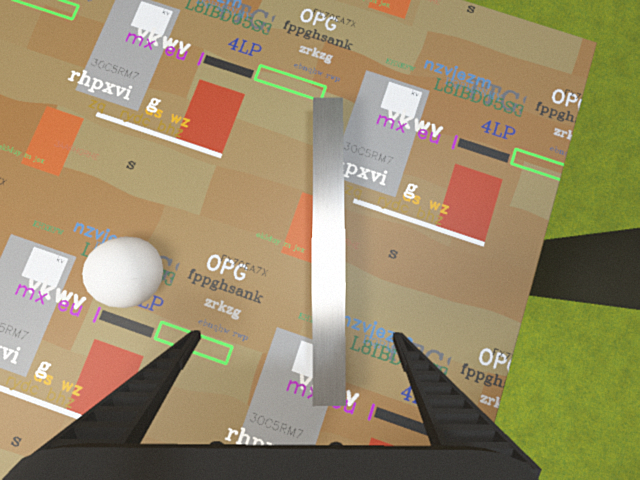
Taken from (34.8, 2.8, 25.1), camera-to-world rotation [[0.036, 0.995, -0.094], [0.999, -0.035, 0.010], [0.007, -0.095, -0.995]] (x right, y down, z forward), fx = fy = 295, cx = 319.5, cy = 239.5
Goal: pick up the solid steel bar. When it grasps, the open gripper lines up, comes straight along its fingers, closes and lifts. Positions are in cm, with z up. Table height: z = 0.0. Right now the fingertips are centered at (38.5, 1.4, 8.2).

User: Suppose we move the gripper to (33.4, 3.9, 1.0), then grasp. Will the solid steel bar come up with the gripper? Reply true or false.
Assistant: true

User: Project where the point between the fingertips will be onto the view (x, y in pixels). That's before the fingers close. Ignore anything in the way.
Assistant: (330, 250)

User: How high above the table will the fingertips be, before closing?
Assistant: 1.0 cm

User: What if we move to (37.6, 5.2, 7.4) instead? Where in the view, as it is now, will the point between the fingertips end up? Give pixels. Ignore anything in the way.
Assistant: (361, 315)

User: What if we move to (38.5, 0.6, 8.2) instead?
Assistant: (281, 337)

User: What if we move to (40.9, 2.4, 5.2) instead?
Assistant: (316, 362)

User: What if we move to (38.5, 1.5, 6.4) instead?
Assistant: (300, 328)
